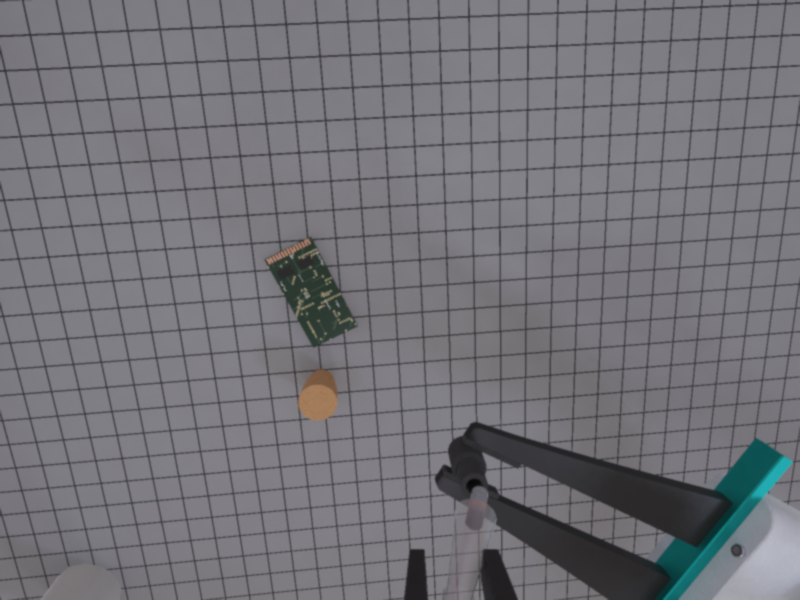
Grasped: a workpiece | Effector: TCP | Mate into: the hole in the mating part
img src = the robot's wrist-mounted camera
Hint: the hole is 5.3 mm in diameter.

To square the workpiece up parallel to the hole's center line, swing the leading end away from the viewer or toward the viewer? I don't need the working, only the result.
Away

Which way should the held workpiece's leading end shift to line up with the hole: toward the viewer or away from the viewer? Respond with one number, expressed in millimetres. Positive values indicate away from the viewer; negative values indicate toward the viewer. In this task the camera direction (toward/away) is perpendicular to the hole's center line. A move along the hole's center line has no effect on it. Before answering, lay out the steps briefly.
Leading end at (480, 492), hole at (474, 486)
Gap along the axis ≈ 10.0 mm
Pushed straight in, it lands at (474, 474)
Its miss has a component of 11.6 px toward the viewer
Scale that way ≈ 2.99 px/mm
Offset = 11.6 / 2.99 = 3.9 mm
Final answer: 3.9

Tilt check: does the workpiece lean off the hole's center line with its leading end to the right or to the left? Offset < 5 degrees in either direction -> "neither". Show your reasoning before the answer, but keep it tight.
Leading end at (480, 492)
30 mm back along its center line: (461, 585)
If it were straight, that would be at (502, 566)
The difference has a component of 45.7 px to the left
At about 4.35 px/mm, that's 45.7 / 4.35 = 10.5 mm
Its back end leans asin(10.5 / 30) = 20° that way, so its leading end points to the right
Final answer: Right

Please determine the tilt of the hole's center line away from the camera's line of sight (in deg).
32

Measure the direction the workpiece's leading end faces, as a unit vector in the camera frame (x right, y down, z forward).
[0.30, -0.38, 0.88]

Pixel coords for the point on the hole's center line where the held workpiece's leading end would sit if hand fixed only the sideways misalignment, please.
(479, 505)

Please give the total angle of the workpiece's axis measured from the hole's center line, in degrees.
22
